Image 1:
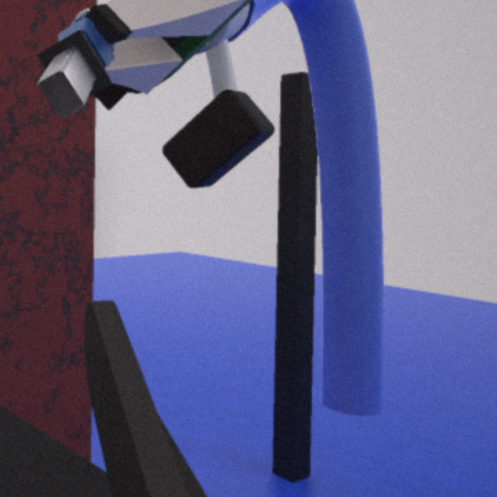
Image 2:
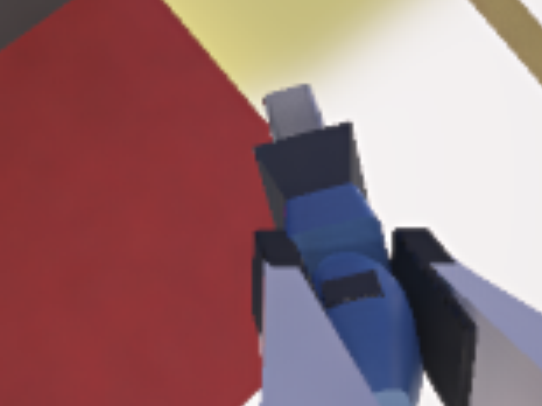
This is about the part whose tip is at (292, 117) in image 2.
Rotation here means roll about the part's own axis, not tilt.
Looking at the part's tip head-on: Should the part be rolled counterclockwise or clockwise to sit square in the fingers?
counterclockwise
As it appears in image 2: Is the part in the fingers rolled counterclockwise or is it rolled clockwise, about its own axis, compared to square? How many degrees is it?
17° counterclockwise
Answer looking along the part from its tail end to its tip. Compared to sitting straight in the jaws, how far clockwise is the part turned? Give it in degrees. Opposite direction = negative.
-17
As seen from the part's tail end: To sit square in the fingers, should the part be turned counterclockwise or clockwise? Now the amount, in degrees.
17° clockwise
